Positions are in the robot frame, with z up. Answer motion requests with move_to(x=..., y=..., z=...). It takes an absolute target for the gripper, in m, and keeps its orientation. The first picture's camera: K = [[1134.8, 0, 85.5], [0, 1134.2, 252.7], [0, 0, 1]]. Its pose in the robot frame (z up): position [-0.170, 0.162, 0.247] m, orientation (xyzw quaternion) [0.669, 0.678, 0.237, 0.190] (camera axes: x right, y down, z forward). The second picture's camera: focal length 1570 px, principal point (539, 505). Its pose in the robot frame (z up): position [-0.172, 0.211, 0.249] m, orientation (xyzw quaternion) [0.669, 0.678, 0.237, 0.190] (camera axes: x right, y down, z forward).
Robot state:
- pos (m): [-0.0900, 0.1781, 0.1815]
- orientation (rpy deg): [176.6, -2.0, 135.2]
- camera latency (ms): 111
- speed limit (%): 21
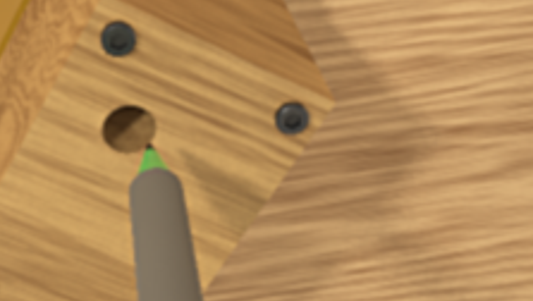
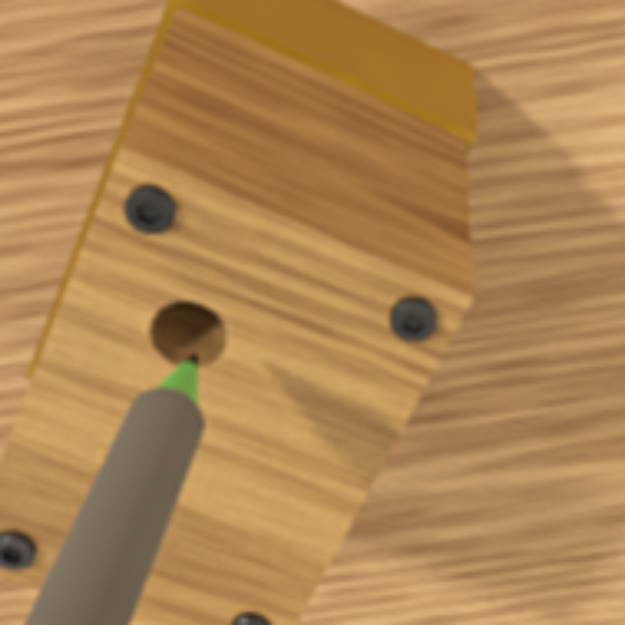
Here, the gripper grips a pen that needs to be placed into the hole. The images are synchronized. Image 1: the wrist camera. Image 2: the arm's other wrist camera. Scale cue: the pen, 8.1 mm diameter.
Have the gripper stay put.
move_to(x=-0.0900, y=0.1781, z=0.1815)
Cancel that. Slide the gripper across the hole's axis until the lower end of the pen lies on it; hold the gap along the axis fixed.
move_to(x=-0.0871, y=0.1759, z=0.1815)
